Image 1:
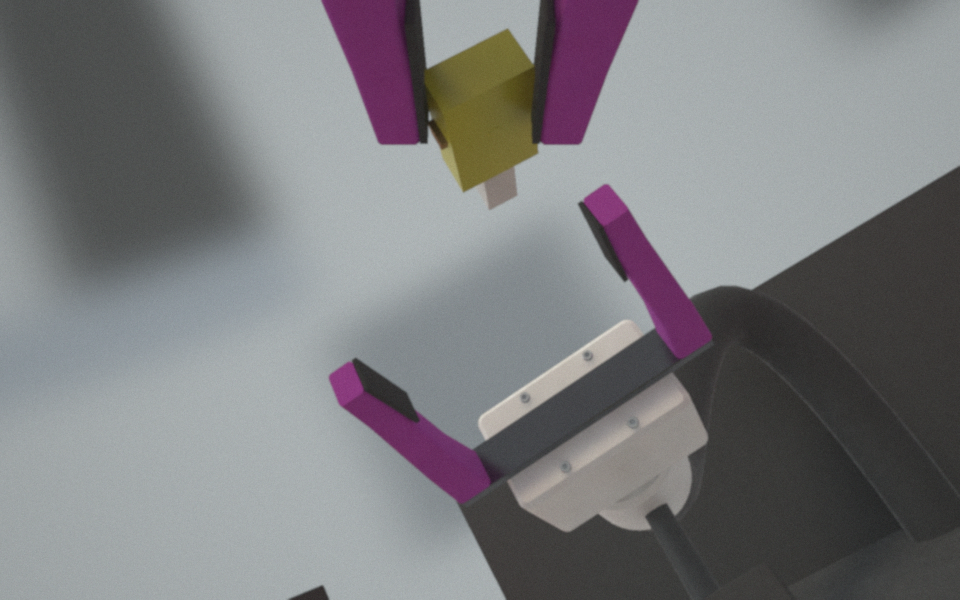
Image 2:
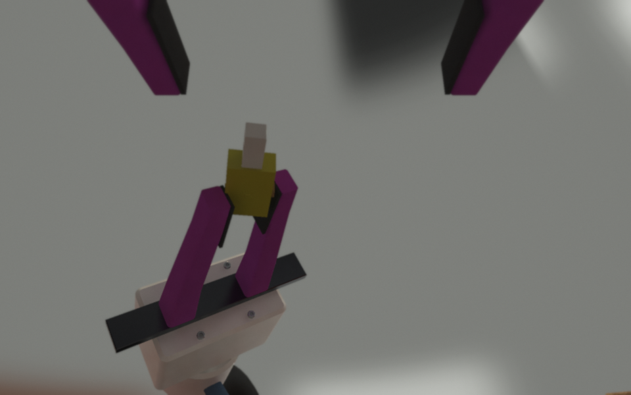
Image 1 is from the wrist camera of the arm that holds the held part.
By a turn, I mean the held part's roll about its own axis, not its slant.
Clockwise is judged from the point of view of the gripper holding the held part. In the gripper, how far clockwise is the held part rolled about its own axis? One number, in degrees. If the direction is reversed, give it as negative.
-28
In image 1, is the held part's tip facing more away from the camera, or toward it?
Away
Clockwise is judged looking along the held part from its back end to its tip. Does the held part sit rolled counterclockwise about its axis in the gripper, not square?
Yes
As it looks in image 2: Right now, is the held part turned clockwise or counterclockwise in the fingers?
Clockwise
